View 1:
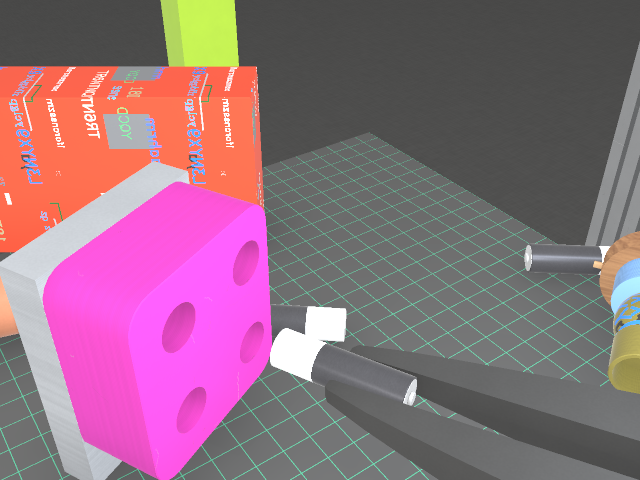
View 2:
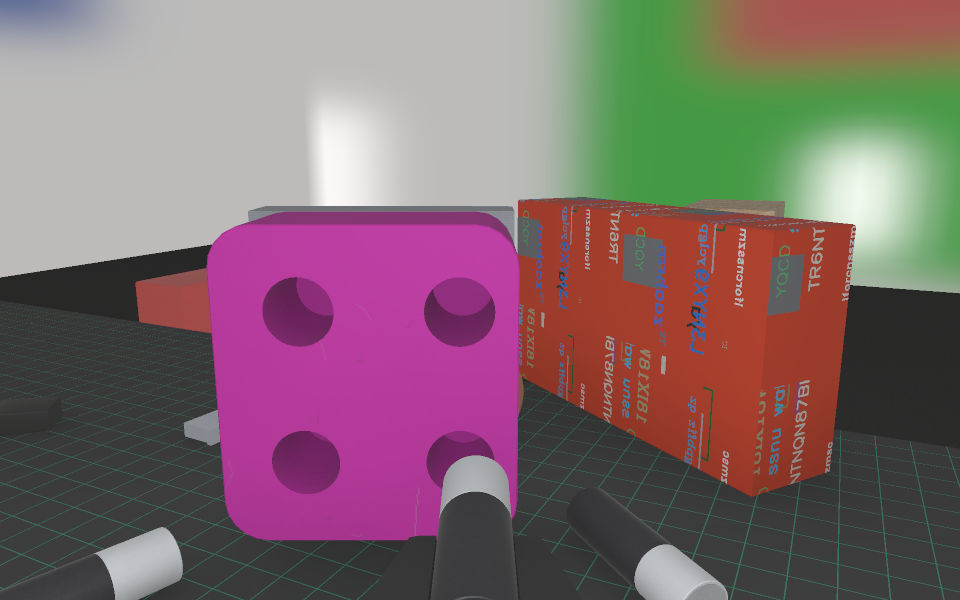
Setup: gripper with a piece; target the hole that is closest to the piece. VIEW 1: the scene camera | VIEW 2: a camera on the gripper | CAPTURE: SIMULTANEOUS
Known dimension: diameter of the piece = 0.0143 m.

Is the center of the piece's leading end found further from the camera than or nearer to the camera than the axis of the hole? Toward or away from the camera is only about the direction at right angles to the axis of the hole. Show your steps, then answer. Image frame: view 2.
View 2: tip at (475, 485), hole at (460, 462)
View 1: tip at (279, 346), hole at (252, 342)
Let g be the gap along the axis, d the offset away from view 2's camera, and s the offset to the right in view 2
s ≈ 3.6 mm
In view 2 it looks 4.5 mm out along the axis: 0.42 g + 0.91 d - 0.02 s = 4.5
In view 1 it looks 9.6 mm out along the axis: 0.9 g + 0.31 d + 0.29 s = 9.6
Solving: g = 9.2 mm, d = 0.8 mm
Answer: Further

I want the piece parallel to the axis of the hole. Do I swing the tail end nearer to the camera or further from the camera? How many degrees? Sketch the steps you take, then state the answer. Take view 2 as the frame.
Tip at (475, 485)
30 mm back along its center line: (474, 563)
If it were straight, that would be at (474, 563)
The difference has a component of 0.7 px further from the camera
At about 5.09 px/mm, that's 0.7 / 5.09 = 0.1 mm
Its tail end leans asin(0.1 / 30) = 0° that way
Answer: 0°

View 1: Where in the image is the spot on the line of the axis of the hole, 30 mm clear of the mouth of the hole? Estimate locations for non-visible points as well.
(326, 371)

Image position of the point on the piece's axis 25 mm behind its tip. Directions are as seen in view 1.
(342, 371)

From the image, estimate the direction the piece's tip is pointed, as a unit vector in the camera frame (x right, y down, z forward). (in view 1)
[-0.88, -0.28, 0.38]

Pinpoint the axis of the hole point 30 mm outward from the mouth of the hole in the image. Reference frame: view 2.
(456, 531)

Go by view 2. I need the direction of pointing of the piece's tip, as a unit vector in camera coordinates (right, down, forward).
[0.00, -0.21, 0.98]

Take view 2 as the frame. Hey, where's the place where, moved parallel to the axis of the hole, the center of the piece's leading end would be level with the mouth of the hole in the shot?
(476, 466)

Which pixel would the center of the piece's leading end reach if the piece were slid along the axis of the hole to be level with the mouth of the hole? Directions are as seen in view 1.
(257, 338)
